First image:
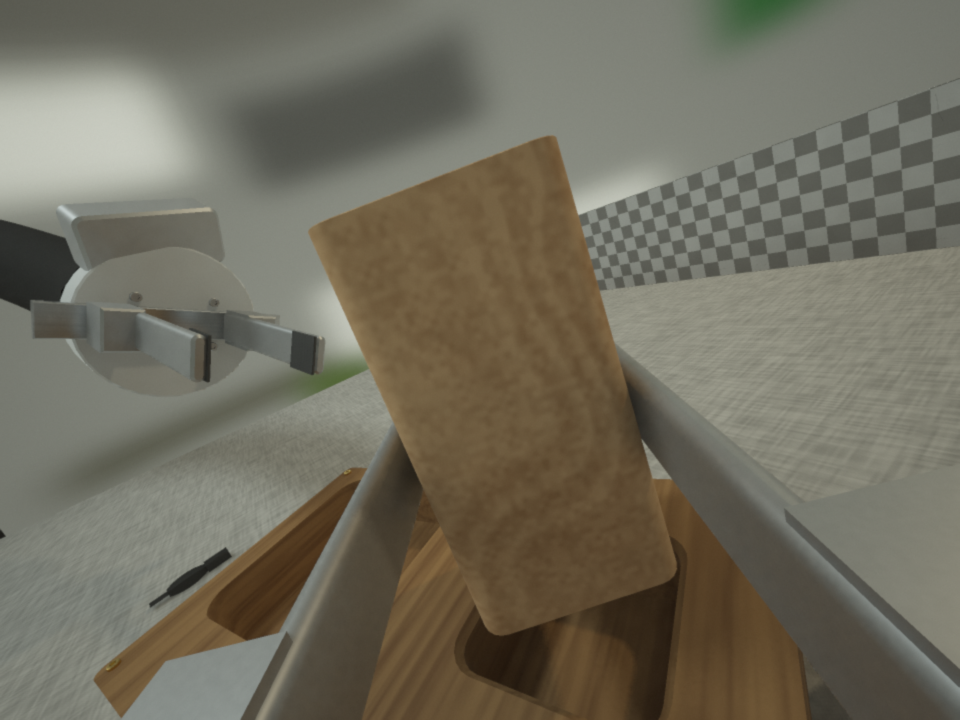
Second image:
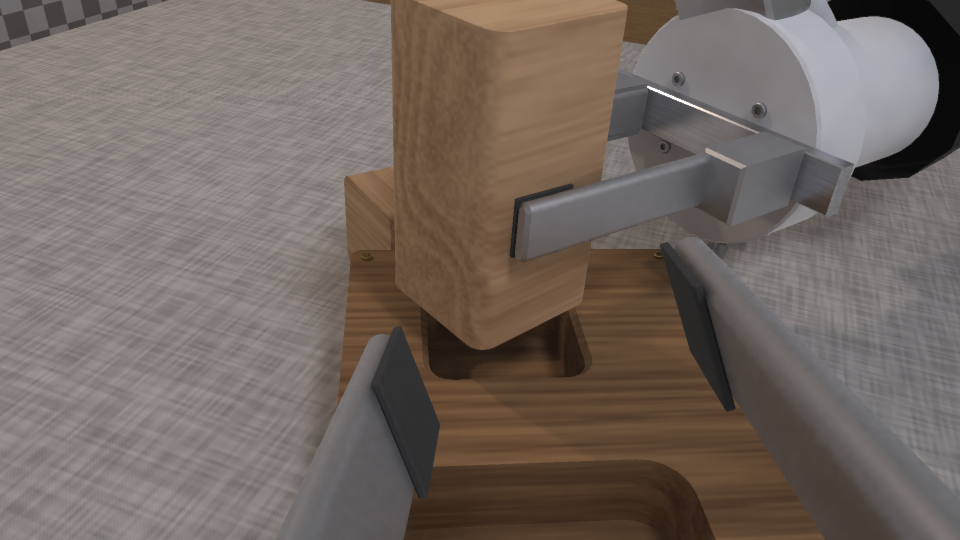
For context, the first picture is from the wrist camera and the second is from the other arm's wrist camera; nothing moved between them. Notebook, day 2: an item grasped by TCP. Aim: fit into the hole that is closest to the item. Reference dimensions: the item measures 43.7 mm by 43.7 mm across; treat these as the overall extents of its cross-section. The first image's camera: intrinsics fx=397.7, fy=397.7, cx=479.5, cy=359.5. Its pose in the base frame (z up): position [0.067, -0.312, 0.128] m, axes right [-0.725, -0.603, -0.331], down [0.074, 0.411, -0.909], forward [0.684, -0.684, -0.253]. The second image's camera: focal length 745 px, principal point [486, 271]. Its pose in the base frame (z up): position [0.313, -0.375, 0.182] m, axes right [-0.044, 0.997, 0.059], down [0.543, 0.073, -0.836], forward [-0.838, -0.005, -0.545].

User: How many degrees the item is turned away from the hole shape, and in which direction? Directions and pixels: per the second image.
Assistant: 34° counterclockwise

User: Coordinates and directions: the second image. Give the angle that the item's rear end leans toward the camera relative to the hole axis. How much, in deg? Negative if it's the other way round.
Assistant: 1

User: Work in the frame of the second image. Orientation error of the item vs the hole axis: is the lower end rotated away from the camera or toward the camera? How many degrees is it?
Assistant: 1° away

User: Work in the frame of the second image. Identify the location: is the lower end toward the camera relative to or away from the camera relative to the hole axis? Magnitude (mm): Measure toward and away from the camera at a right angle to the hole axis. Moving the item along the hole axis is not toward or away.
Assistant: 2 mm toward

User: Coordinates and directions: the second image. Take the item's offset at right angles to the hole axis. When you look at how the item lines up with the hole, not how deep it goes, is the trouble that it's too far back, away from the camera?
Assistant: No

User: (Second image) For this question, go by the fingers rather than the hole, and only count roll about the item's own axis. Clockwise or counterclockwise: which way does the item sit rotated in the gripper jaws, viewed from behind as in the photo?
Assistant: Counterclockwise
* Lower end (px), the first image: [559, 538]
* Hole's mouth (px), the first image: [571, 597]
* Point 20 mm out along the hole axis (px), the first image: [549, 534]
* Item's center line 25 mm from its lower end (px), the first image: [529, 455]
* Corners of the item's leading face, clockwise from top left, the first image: [477, 513], [610, 468], [687, 576], [485, 642]
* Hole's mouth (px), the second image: [501, 324]
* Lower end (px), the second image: [488, 290]
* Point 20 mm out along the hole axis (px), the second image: [506, 272]
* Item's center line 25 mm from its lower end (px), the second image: [493, 219]
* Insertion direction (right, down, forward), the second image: [-0.06, 0.84, 0.55]
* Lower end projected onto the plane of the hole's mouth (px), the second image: [486, 326]
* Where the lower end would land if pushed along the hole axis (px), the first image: [574, 579]

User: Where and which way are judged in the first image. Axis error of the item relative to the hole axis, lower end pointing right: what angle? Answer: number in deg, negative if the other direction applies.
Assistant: 1
